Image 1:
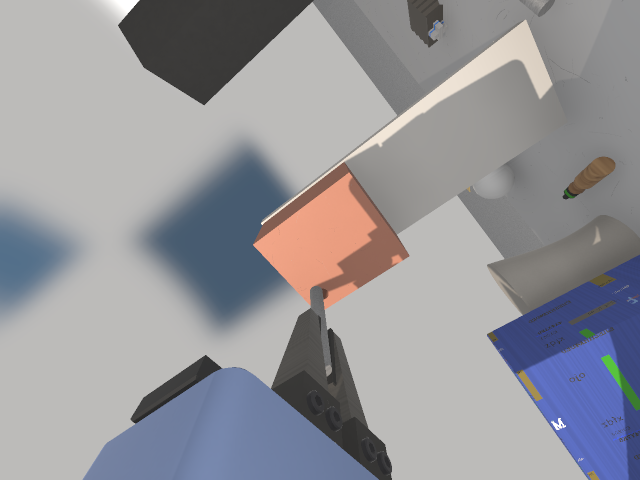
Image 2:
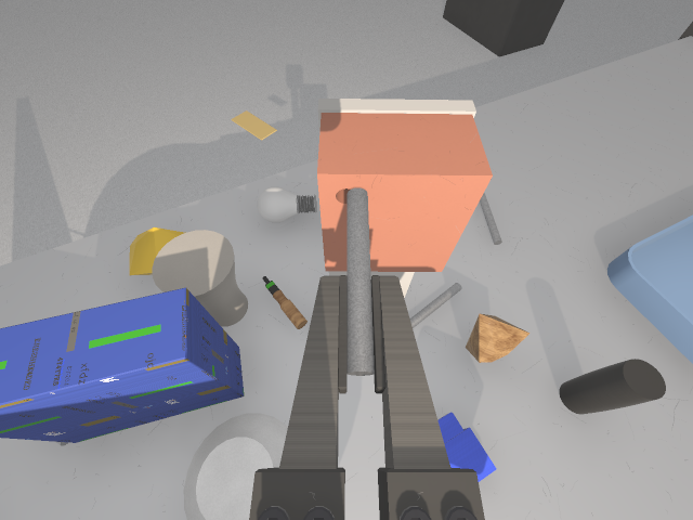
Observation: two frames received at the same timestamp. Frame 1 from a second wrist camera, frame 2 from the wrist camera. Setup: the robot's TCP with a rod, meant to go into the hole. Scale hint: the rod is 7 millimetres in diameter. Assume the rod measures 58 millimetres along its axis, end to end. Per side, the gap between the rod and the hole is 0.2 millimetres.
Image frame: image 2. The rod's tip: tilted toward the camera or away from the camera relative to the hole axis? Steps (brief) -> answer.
Tip at (357, 194)
50 mm back along its center line: (360, 343)
If it were straight, that would be at (360, 339)
The difference has a component of 4.2 px away from the camera
At about 1.2 px/mm, that's 4.2 / 1.2 = 3.5 mm
Its back end leans asin(3.5 / 50) = 4° that way, so its tip points toward the camera
So: Toward
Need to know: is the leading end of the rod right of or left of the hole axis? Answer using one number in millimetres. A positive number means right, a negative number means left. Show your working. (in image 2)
Tip at (357, 194), hole at (346, 196)
Gap along the axis ≈ 0.4 mm
Pushed straight in, it lands at (357, 193)
Its miss has a component of 10.9 px right
Scale that way ≈ 2.94 px/mm
Offset = 10.9 / 2.94 = 3.7 mm
So: 3.7
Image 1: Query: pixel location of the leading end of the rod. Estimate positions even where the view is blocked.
(316, 291)
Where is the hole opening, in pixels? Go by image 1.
(322, 294)
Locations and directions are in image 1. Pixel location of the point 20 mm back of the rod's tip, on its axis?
(317, 312)
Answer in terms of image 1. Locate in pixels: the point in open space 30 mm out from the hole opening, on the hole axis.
(322, 330)
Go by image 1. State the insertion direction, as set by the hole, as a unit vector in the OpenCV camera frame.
[0.00, -0.40, 0.92]
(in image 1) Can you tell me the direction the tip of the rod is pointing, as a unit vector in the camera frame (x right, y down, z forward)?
[-0.06, -0.36, 0.93]
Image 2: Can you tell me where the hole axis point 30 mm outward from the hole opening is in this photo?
(346, 273)
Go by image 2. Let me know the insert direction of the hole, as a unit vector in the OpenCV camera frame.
[0.00, -0.85, 0.53]
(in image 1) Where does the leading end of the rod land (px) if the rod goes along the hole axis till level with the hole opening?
(316, 291)
